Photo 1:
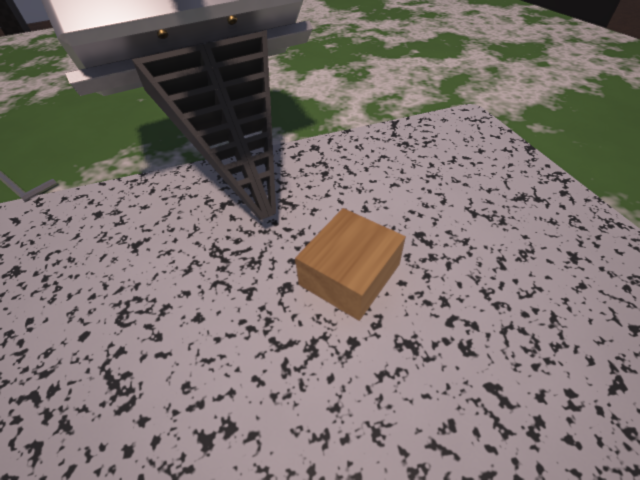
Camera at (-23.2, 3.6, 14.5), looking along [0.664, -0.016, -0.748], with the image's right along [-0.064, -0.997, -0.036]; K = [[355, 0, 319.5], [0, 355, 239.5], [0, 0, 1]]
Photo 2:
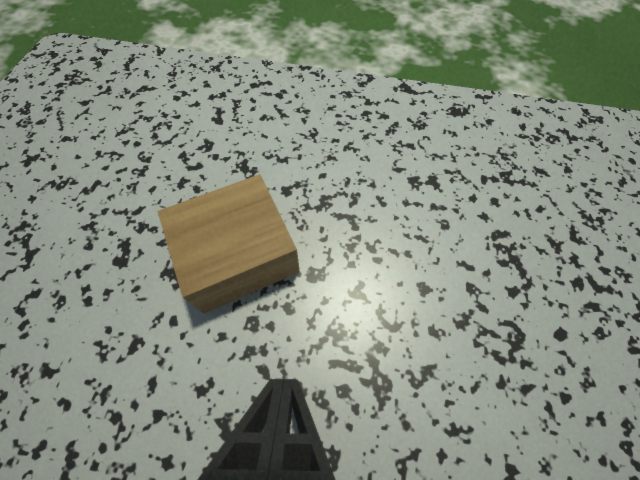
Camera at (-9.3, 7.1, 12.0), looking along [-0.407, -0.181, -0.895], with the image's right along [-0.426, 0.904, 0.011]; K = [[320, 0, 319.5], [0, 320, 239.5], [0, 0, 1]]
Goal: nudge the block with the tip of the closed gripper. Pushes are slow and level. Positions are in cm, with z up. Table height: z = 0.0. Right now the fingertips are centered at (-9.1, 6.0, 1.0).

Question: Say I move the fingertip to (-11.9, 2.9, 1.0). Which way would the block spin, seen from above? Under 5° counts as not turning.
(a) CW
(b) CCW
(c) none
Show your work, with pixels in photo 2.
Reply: The push goes from (284, 387) to (244, 272).
In photo 2, it goes mostly up.
The center of mass is at (232, 243).
The push's line passes through the center of mass.
Pushing up, through the center of mass, slides it with almost no turn.
Answer: c
